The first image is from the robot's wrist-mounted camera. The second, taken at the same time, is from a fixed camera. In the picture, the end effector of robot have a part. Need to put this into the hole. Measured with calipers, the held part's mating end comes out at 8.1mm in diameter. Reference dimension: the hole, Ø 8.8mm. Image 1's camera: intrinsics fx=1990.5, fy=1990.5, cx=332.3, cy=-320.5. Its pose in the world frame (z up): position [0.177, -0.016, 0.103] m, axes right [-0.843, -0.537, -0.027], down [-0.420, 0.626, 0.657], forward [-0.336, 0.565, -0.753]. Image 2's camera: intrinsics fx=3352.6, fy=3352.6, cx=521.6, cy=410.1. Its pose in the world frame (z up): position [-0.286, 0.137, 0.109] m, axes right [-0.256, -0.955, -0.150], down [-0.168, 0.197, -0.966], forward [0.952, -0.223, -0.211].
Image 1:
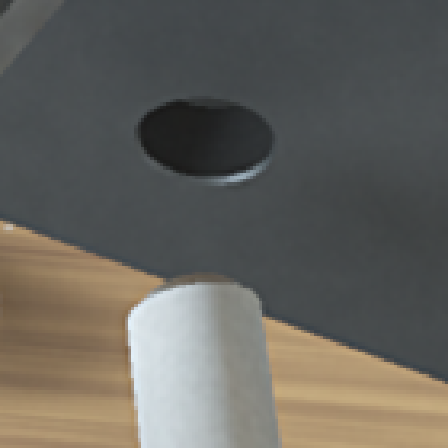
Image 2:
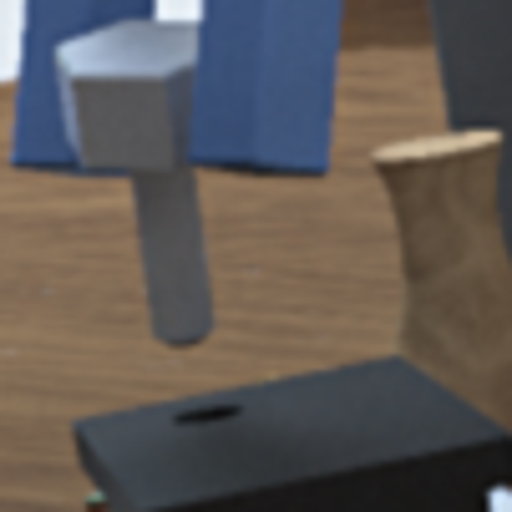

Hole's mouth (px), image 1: (205, 141)
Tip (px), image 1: (192, 295)
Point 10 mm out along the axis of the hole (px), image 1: (193, 277)
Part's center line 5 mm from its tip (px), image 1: (202, 374)
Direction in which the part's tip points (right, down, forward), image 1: [-0.16, -0.73, 0.66]
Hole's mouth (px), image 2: (207, 414)
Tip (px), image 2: (184, 338)
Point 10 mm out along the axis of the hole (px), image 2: (194, 337)
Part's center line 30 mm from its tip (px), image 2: (154, 112)
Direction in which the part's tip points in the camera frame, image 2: [0.08, 0.91, 0.41]
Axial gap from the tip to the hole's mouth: 10.4 mm
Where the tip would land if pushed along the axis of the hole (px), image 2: (198, 417)
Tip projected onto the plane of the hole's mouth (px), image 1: (205, 155)
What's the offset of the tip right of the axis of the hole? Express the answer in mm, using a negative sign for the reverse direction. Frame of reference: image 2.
-1.2
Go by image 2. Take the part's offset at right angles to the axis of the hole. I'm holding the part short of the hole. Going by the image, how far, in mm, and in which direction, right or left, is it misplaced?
1.2 mm, left
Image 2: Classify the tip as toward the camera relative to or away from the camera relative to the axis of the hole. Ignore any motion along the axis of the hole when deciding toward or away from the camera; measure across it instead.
Toward
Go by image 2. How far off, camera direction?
0.9 mm too close to the camera.
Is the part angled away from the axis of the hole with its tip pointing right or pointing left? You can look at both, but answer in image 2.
Left
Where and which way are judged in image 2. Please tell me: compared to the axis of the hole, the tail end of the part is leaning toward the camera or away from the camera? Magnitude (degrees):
Toward, 12.6°
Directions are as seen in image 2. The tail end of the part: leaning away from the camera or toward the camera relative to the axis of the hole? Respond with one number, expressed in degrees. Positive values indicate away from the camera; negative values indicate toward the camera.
-12.6
